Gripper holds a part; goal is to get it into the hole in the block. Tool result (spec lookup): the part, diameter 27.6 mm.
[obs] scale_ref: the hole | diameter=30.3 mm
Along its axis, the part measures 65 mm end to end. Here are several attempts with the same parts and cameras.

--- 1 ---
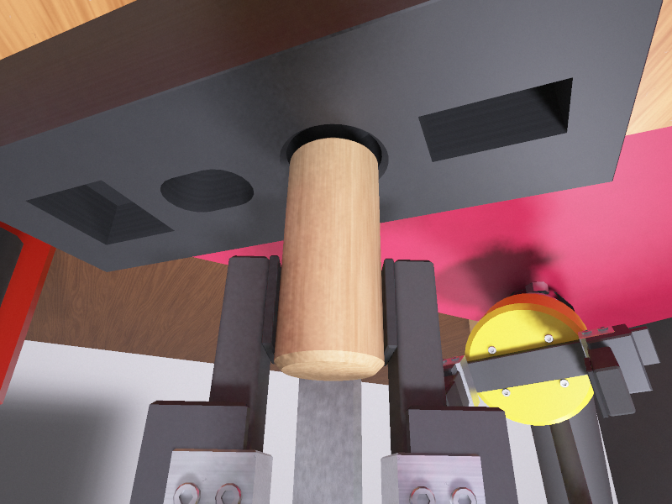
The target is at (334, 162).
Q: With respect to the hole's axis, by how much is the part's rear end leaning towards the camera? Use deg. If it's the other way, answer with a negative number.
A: 0
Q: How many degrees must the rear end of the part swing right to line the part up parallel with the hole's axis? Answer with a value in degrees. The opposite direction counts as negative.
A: 0
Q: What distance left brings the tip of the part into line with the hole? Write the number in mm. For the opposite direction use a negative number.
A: 0
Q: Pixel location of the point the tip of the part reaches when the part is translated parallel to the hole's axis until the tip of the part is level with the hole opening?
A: (334, 162)
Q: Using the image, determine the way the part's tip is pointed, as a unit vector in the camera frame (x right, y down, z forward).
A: [0.02, -0.89, 0.45]
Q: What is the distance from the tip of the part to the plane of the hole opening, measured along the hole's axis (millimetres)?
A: 0 mm

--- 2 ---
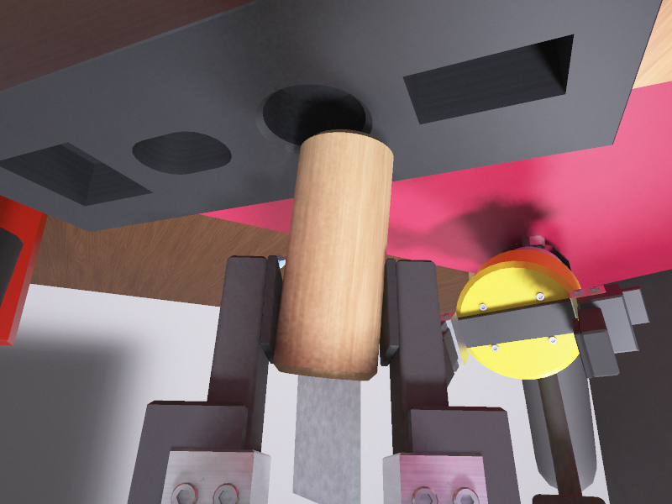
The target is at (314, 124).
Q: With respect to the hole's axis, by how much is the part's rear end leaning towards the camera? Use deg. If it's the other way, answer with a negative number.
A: -6
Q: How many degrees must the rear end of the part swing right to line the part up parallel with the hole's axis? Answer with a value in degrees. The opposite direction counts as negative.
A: 4
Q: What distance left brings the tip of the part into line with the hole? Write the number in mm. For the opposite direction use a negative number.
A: 10
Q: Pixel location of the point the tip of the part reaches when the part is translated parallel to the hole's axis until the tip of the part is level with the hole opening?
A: (347, 132)
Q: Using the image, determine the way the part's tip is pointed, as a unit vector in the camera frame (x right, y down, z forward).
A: [0.10, -0.97, 0.23]
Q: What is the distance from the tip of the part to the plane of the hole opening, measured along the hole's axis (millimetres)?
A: 6 mm

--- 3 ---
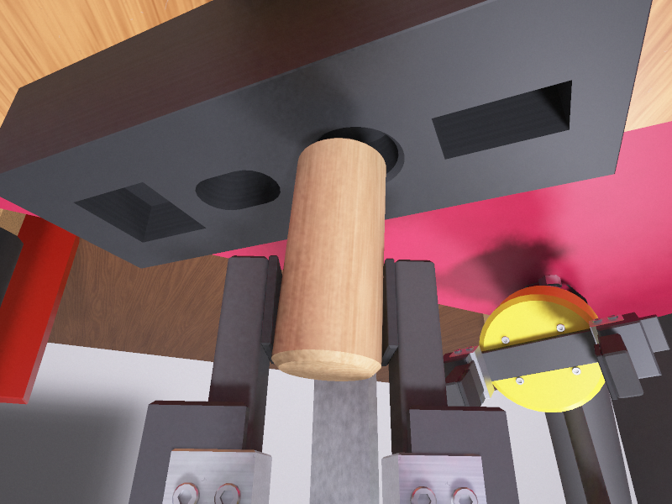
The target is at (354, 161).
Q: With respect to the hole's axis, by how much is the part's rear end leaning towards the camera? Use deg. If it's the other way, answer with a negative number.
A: 0
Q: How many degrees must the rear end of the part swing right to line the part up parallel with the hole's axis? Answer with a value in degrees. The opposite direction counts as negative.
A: 3
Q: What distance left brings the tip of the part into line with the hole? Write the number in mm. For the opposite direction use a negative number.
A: -4
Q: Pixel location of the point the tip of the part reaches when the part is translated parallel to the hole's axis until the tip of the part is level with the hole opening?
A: (342, 141)
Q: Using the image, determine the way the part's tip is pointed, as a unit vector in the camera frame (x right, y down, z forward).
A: [0.07, -0.89, 0.45]
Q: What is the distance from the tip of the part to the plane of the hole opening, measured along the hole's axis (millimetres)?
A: 9 mm

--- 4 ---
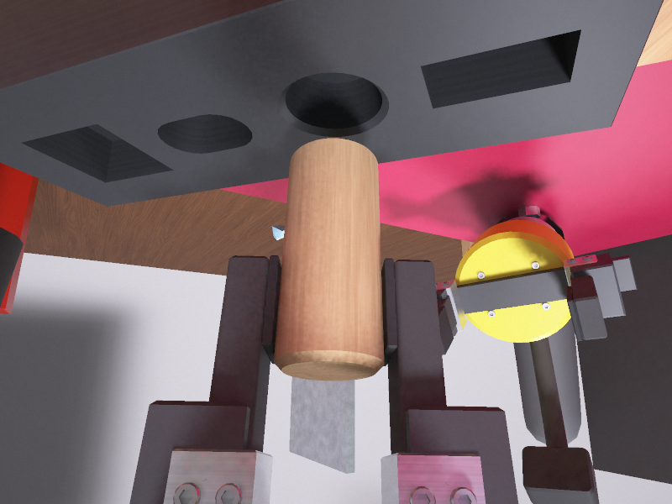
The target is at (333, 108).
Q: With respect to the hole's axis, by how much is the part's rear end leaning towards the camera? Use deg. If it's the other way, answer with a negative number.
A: 12
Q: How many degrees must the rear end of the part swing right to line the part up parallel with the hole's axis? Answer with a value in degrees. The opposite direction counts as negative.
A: 1
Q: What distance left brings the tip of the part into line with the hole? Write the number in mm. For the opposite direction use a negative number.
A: 0
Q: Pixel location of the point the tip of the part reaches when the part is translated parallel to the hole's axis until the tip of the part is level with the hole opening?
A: (334, 119)
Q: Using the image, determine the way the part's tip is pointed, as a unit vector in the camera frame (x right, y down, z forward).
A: [0.02, -0.89, 0.45]
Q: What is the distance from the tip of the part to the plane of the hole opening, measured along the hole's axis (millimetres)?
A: 16 mm

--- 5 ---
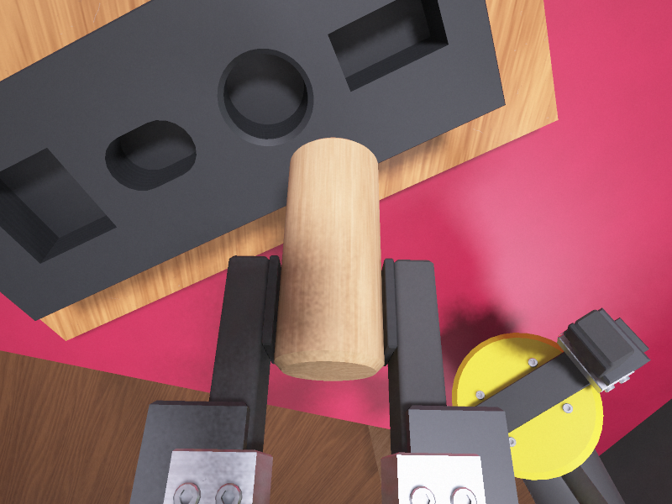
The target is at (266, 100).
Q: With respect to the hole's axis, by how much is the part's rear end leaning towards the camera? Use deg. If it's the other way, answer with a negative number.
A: -28
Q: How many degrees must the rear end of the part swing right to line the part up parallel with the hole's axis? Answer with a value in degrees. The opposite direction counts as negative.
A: 12
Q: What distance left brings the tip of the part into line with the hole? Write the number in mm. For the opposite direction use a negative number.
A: 18
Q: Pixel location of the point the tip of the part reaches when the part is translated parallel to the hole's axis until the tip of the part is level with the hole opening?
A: (322, 128)
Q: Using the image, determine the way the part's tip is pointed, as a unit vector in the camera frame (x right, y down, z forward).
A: [0.02, -0.89, 0.45]
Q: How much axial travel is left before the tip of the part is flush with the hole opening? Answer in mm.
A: Unclear from nearly end-on: about 29 to 47 mm. A look from the side would settle it.

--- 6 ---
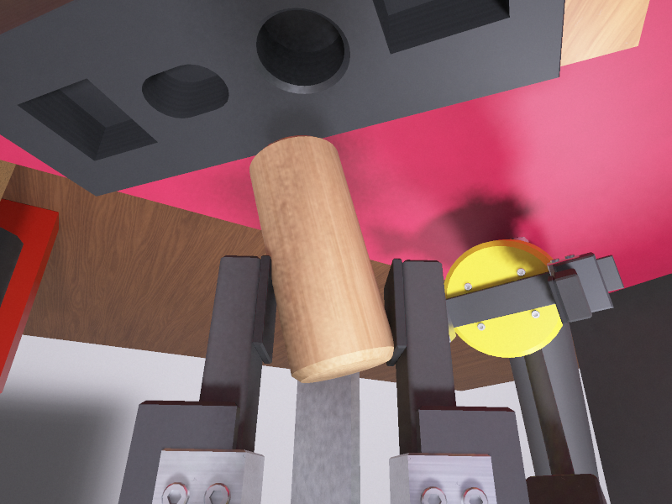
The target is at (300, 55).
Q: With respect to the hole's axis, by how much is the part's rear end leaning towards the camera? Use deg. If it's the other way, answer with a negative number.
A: -3
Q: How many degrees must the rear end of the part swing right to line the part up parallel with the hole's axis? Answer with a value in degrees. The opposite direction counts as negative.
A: -16
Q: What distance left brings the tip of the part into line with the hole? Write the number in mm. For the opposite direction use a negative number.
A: 0
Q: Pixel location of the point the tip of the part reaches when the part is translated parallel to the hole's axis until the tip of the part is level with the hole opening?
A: (300, 64)
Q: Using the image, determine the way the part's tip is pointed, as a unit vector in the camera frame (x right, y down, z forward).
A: [-0.24, -0.90, 0.36]
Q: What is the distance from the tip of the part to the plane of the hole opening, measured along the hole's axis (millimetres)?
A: 42 mm

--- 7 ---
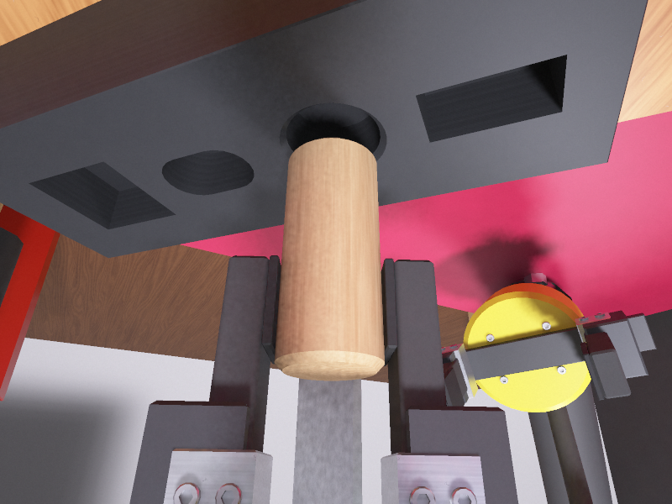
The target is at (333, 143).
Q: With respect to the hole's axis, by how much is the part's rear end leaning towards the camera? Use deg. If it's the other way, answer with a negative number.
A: 0
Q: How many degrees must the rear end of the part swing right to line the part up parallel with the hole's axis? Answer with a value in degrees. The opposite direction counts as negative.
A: -1
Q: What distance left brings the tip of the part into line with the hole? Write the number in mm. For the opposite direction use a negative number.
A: 0
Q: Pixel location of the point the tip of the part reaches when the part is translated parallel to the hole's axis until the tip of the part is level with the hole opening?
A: (333, 145)
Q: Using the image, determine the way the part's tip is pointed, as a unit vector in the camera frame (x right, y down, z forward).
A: [0.01, -0.89, 0.45]
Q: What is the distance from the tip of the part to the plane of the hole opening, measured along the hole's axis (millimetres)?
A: 7 mm

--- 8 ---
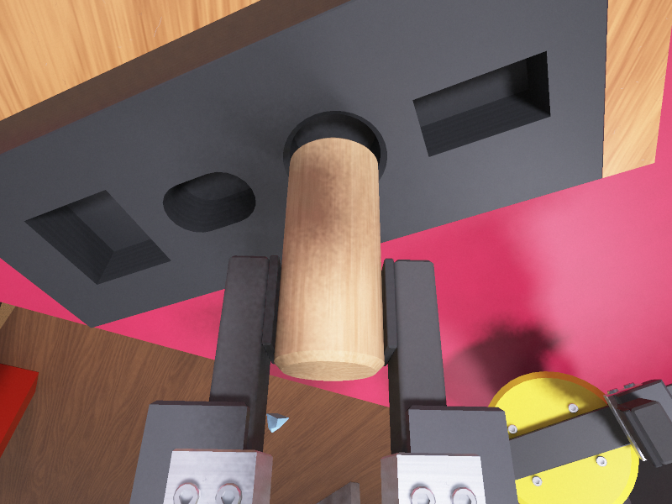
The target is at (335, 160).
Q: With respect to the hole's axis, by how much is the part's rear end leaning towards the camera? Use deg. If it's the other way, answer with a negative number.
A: -20
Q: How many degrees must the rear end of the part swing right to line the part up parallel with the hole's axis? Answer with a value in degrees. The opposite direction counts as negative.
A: 2
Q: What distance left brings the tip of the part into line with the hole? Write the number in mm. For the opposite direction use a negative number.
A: 0
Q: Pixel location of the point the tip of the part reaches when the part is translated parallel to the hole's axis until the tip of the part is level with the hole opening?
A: (333, 153)
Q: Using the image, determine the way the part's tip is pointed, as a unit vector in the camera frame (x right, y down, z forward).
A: [0.02, -0.89, 0.45]
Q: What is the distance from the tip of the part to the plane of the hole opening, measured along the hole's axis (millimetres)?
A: 6 mm
